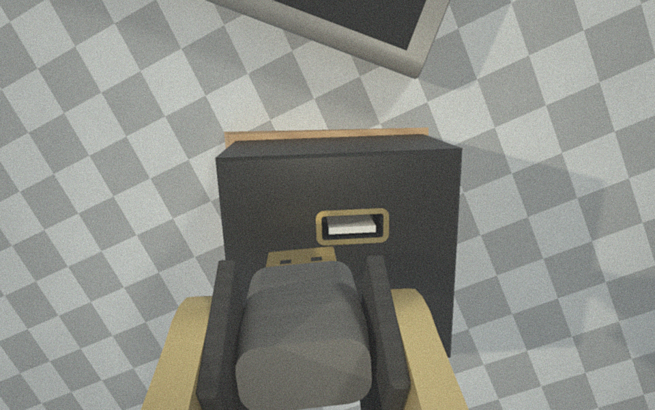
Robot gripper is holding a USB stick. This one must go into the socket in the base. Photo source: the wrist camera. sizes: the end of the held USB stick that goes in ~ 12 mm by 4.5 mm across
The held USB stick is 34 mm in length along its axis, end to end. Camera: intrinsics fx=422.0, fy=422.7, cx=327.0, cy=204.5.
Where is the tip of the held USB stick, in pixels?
(302,260)
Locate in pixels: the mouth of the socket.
(352,226)
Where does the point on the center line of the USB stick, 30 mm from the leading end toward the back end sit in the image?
(304,356)
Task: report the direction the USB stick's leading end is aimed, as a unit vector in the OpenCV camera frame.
[-0.07, -0.25, 0.97]
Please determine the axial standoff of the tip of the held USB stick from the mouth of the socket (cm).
0.78 cm
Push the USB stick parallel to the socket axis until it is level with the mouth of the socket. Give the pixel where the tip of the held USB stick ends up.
(301,245)
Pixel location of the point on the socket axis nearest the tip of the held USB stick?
(358,240)
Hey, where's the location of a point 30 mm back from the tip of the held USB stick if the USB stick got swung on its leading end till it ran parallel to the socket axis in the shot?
(304,360)
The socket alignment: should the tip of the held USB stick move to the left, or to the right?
Right
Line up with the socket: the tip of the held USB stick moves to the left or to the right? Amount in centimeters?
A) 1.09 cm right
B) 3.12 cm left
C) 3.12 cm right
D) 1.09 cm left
A
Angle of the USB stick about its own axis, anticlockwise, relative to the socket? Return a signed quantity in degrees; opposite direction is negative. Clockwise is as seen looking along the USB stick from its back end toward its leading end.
3
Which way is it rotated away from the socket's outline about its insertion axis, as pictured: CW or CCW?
CCW
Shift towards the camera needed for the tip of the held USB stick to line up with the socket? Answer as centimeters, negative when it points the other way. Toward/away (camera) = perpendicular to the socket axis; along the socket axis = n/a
0.17
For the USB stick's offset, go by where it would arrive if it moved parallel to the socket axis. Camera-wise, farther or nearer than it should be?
Farther
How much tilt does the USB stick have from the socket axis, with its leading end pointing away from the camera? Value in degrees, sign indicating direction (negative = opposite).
1
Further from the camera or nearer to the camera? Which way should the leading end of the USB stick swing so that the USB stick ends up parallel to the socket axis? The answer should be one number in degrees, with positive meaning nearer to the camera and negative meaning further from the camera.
1
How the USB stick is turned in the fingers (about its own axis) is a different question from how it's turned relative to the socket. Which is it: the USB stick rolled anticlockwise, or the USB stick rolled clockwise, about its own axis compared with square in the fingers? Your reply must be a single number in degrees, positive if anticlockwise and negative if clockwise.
4
